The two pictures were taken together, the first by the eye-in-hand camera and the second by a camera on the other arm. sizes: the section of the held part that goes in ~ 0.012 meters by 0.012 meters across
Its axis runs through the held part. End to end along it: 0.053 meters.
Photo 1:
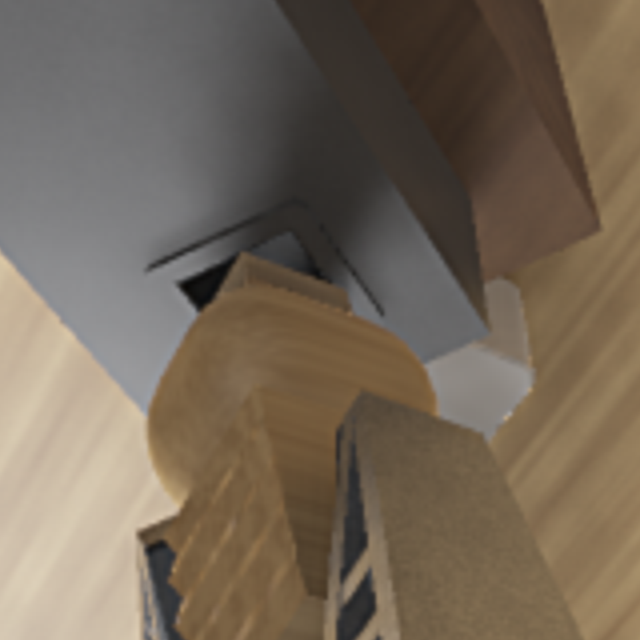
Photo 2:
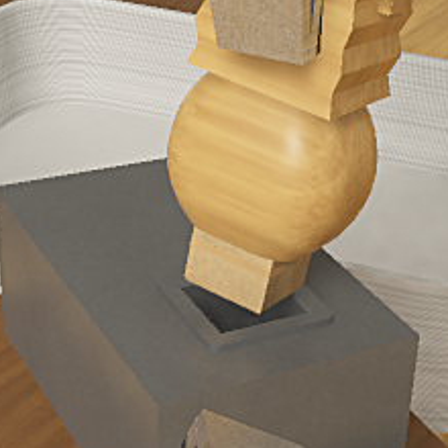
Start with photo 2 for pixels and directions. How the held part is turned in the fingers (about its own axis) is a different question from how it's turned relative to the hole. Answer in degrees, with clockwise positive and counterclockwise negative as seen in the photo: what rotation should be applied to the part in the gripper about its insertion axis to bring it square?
-4°

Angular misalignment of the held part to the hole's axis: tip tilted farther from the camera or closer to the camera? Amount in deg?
closer, 4 degrees

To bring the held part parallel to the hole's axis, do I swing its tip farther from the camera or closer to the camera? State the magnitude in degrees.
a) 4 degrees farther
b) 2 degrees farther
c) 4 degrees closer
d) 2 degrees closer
a

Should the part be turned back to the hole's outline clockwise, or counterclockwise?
clockwise

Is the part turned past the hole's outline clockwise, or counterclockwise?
counterclockwise

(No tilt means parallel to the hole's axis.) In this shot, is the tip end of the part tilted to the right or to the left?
It's tilted to the left.

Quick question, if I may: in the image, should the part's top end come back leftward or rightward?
It should come back 10° leftward.
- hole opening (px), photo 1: (268, 302)
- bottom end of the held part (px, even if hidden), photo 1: (267, 313)
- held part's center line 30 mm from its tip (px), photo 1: (314, 499)
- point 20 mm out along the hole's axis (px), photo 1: (262, 430)
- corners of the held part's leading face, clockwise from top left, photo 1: (242, 251), (341, 288), (290, 371), (191, 339)
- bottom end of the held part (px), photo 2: (244, 284)
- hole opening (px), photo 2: (244, 297)
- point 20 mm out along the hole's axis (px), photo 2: (249, 162)
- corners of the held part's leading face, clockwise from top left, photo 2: (186, 280), (230, 256), (299, 288), (259, 313)
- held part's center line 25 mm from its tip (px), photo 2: (284, 110)
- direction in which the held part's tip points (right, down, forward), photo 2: [-0.24, 0.85, 0.47]
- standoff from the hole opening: 2.0 mm
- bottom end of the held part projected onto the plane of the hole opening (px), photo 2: (243, 297)
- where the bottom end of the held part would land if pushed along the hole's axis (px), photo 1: (267, 301)
